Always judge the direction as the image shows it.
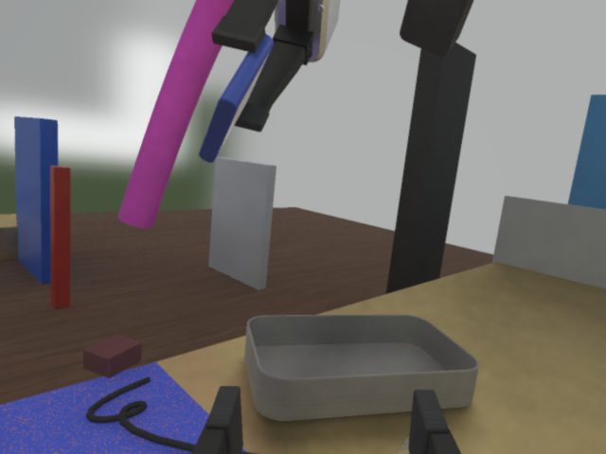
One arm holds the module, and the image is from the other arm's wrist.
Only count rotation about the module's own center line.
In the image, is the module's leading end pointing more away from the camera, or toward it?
toward
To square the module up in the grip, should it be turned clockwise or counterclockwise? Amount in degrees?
22° counterclockwise
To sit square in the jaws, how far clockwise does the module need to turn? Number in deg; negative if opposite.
-22
